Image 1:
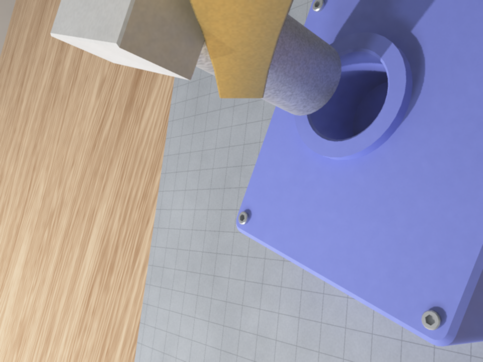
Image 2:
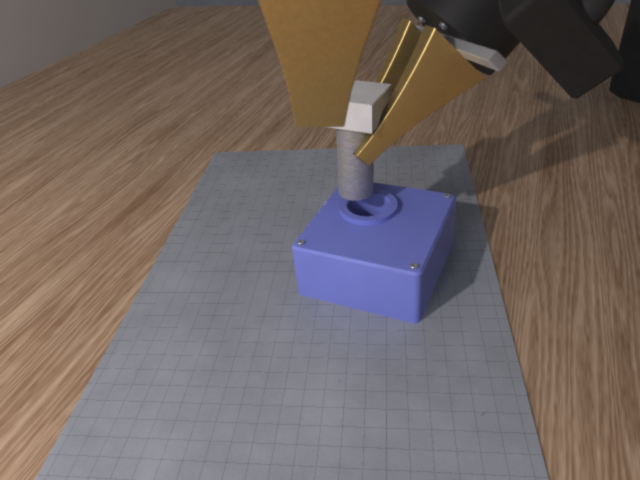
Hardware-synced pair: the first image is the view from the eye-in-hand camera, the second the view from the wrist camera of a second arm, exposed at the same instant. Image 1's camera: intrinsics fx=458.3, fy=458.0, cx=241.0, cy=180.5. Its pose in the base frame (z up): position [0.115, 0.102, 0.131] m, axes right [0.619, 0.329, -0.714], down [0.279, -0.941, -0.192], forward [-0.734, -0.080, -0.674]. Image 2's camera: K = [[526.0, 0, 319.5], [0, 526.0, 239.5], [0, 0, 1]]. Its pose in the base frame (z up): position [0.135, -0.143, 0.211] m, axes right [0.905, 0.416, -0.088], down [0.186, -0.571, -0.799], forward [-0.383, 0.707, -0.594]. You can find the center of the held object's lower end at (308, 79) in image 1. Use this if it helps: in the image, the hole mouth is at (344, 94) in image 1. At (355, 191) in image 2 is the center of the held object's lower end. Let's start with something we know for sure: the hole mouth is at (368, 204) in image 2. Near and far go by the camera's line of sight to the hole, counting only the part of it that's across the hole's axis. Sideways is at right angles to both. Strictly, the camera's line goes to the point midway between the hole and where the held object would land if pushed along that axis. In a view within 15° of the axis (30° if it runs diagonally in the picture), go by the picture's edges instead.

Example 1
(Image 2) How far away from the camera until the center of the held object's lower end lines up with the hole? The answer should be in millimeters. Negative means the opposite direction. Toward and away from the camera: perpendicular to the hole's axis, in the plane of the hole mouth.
-4.3

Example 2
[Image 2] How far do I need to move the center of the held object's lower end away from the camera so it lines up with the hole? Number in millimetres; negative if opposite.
-4.3

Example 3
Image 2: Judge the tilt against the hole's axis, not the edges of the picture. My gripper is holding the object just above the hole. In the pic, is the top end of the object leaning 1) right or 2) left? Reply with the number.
1

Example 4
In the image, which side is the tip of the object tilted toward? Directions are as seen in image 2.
Left

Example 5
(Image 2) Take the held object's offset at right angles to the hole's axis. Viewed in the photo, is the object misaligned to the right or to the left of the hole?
Left

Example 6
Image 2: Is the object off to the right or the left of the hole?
It's off to the left.
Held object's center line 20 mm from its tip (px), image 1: (264, 52)
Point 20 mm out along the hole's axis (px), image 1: (302, 70)
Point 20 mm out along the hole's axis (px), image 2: (367, 177)
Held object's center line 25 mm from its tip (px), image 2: (355, 156)
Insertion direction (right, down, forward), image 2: [0.09, 0.80, 0.59]
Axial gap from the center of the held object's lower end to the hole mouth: 7.6 mm
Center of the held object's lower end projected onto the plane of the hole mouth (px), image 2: (356, 201)
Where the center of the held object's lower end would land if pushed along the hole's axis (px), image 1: (323, 87)
